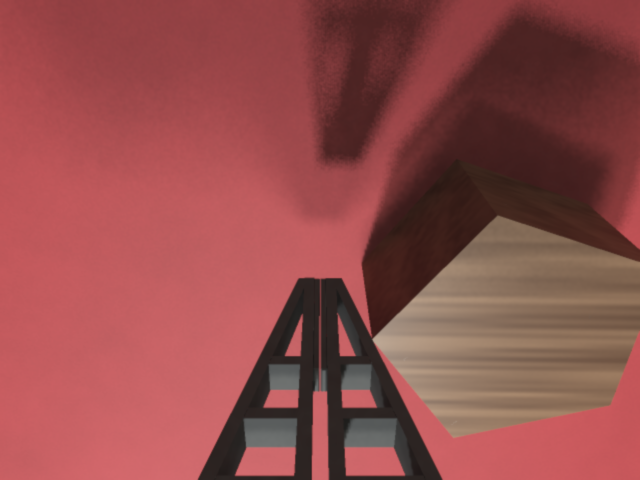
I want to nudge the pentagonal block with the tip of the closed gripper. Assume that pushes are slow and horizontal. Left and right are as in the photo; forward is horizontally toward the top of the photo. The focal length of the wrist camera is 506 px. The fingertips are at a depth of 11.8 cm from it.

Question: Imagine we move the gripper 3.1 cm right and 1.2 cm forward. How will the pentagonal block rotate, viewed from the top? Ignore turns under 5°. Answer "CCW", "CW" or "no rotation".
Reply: CW

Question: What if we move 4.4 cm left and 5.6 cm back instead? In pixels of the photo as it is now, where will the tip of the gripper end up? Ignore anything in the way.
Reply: [166, 453]

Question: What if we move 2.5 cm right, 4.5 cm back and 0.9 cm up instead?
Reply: [414, 452]

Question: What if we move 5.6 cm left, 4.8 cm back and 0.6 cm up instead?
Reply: [111, 449]
